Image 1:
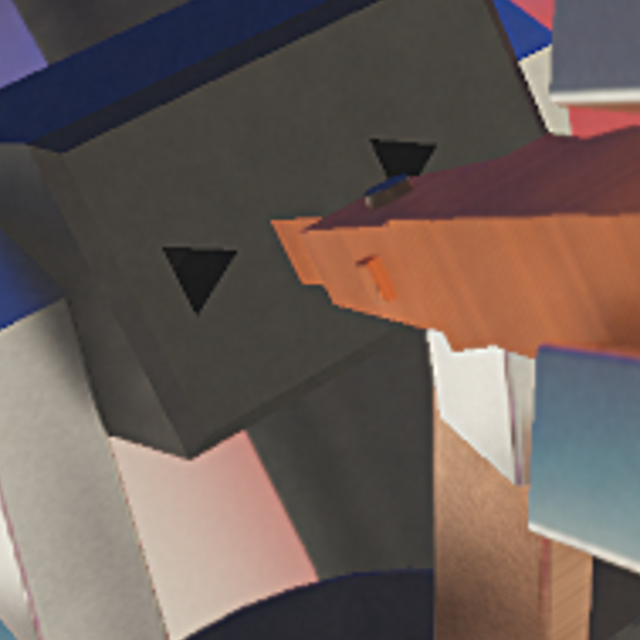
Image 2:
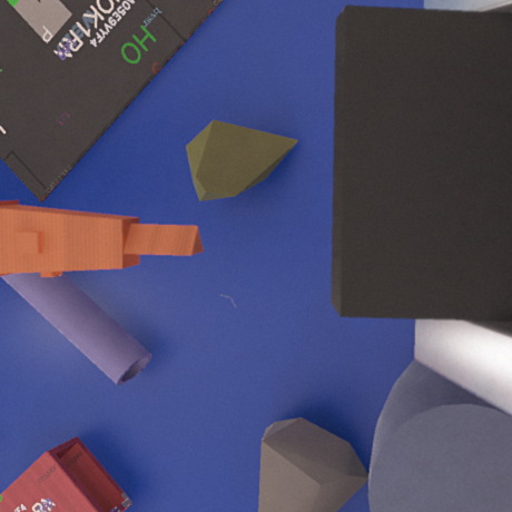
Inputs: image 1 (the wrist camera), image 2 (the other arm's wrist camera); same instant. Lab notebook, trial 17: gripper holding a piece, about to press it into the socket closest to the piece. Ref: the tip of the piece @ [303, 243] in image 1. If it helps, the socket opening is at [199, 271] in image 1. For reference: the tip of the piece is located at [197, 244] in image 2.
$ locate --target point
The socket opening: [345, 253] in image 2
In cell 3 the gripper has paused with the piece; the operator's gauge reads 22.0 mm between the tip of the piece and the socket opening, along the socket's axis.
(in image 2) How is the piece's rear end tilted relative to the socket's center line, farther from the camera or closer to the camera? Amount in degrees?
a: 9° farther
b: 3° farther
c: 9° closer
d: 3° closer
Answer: b
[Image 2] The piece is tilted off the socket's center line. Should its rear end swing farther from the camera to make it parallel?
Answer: No
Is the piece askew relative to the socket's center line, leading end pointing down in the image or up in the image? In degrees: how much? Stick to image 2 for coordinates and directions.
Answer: 0°
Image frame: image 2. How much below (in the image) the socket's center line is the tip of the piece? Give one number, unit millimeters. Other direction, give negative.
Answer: -1
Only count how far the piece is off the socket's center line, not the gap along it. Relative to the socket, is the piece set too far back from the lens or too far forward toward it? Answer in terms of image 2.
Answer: Too far back from the lens, 3 mm.
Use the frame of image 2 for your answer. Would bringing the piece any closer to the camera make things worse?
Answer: No
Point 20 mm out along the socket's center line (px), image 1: [308, 284]
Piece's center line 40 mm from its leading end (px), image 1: [599, 240]
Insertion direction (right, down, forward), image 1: [-0.60, -0.08, 0.80]
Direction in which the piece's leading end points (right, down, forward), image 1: [-0.58, -0.04, 0.81]
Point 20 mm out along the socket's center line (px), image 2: [204, 248]
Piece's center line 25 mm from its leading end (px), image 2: [27, 239]
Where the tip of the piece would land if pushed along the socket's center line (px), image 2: [349, 249]
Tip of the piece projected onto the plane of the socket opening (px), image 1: [183, 232]
